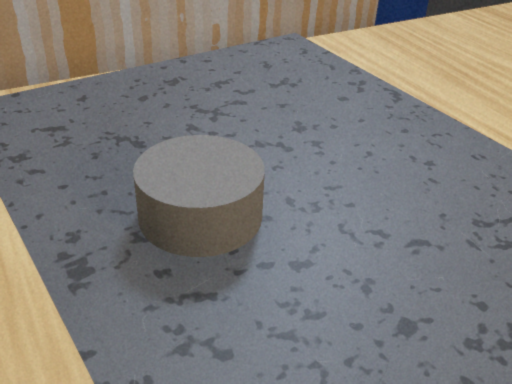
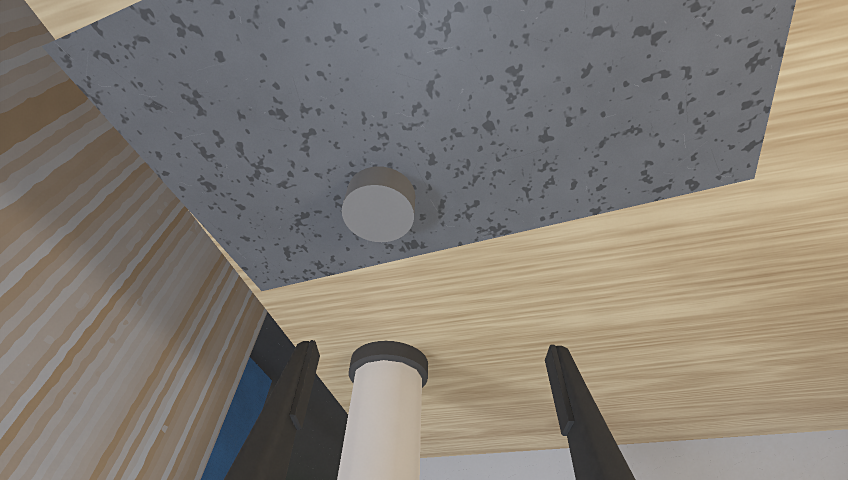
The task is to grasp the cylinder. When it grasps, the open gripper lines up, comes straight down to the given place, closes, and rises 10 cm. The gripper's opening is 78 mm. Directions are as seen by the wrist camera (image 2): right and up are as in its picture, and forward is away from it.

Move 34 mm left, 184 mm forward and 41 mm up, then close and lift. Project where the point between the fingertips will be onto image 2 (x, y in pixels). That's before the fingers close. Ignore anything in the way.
(384, 236)

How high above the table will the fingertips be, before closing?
12 mm

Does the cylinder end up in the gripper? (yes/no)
no

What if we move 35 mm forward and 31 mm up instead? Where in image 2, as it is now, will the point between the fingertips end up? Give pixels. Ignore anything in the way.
(430, 254)

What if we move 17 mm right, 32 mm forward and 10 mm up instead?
(469, 304)

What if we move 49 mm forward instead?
(429, 320)

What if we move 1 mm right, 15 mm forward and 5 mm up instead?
(433, 327)

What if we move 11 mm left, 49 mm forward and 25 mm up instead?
(405, 267)

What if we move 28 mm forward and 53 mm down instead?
(430, 459)

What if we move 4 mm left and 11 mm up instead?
(421, 317)

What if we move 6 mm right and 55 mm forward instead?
(441, 318)
